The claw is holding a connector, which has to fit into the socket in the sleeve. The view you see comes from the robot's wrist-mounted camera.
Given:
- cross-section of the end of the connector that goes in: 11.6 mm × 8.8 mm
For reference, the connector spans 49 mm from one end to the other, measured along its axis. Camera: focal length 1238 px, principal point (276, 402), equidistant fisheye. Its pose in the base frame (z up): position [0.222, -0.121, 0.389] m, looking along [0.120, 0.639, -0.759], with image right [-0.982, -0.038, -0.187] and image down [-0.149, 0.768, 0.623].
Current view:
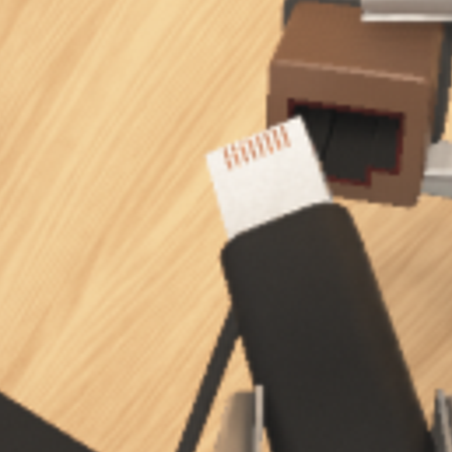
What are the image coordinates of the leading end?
(261, 151)
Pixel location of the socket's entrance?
(344, 137)
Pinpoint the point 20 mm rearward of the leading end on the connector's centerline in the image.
(302, 283)
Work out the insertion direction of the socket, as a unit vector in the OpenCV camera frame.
[0.20, -0.68, 0.70]
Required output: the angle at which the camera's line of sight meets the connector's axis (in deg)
46°
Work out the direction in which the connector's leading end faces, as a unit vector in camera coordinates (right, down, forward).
[-0.22, -0.82, 0.53]
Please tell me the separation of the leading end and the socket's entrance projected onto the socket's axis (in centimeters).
0.29 cm
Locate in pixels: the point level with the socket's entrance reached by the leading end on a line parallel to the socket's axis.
(266, 138)
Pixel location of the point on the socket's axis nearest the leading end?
(340, 150)
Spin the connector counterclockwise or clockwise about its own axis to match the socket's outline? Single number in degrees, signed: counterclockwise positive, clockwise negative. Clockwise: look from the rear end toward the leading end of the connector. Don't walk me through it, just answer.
-20
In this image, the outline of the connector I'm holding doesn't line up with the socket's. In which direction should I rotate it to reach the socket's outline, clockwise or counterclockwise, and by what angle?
Clockwise, 20°.
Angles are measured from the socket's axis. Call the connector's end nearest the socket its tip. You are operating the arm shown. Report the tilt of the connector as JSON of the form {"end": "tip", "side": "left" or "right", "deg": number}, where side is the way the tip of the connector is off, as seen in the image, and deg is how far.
{"end": "tip", "side": "left", "deg": 27}
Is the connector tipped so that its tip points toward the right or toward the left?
Its tip points toward the left.
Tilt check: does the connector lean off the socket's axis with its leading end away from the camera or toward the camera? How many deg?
Toward, 6°
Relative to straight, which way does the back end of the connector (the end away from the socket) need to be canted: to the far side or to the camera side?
Camera side
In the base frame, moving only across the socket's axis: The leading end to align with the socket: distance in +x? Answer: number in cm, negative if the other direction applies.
-0.92
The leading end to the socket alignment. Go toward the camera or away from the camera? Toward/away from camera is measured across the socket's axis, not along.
Toward
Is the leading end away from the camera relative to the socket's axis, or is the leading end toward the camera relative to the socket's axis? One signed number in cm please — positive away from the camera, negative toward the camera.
0.38
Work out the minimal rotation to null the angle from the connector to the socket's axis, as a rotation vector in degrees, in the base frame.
[12, 25, -2]
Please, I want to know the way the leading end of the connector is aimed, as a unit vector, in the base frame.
[0.41, -0.28, -0.87]
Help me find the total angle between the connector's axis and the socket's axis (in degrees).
27°
